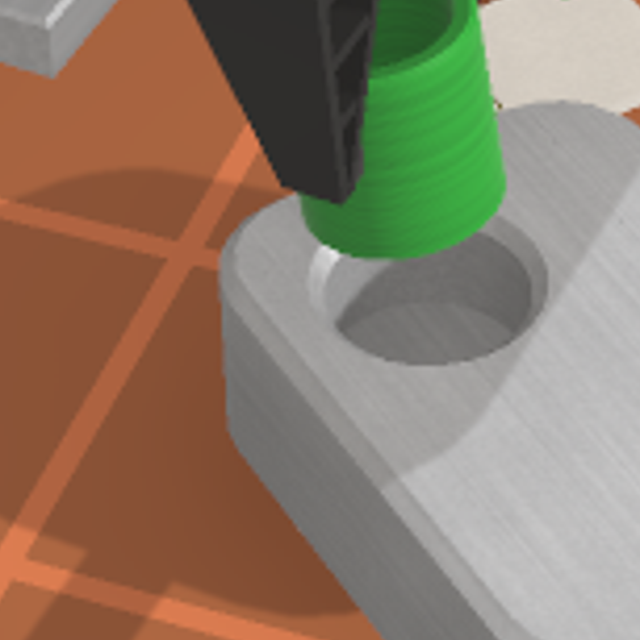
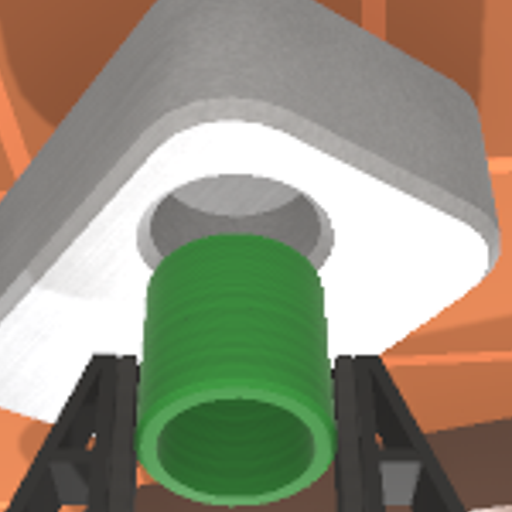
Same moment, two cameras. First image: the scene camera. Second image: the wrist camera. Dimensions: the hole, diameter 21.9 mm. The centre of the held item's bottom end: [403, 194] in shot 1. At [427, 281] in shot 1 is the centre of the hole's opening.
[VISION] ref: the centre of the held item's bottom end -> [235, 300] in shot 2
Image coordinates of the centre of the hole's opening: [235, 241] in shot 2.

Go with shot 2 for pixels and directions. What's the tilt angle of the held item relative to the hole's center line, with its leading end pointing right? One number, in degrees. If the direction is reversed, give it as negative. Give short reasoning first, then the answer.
Leading end at [235, 300]
20 mm back along its center line: [235, 432]
If it were straight, that would be at [235, 448]
The difference has a component of 0.3 px right
At about 9.29 px/mm, that's 0.3 / 9.29 = 0.0 mm
Its rear end leans asin(0.0 / 20) = 0° that way
So: 0
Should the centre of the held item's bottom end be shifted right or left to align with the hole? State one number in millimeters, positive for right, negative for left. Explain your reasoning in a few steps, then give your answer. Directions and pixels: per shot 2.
Leading end at [235, 300], hole at [235, 241]
Gap along the axis ≈ 11.4 mm
Pushed straight in, it lands at [235, 227]
Its miss has a component of 0.1 px right
Scale that way ≈ 7.92 px/mm
Offset = 0.1 / 7.92 = 0.0 mm
So: 0.0
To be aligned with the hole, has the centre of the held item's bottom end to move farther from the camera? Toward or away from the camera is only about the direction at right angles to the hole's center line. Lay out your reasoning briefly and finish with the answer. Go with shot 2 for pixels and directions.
Shot 2: leading end at [235, 300], hole at [235, 241]
Shot 1: leading end at [403, 194], hole at [427, 281]
Let g be the gap along the axis, d the offset away from shot 2's camera, and s the offset to the right in shot 2
s ≈ 0.0 mm
In shot 2 it looks 7.0 mm out along the axis: 0.77 g + 0.63 d = 7.0
In shot 1 it looks -2.5 mm across the axis (right is positive): 0.91 d + 0.42 s = -2.5
Solving: g = 11.3 mm, d = -2.7 mm
So: Yes
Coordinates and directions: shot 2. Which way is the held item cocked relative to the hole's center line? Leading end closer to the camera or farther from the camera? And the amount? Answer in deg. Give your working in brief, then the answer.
If it were straight, the held item would be seen about 54° from end-on
It's seen about 44° from end-on
Its rear end leans 54 - 44 = 10° closer to the camera, so its leading end points farther from the camera
So: 10° farther
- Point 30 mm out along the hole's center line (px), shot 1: [428, 63]
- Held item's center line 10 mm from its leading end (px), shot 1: [389, 117]
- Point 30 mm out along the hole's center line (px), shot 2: [235, 450]
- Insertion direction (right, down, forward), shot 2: [0.00, -0.81, 0.59]
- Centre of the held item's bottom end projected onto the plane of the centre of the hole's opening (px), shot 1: [403, 273]
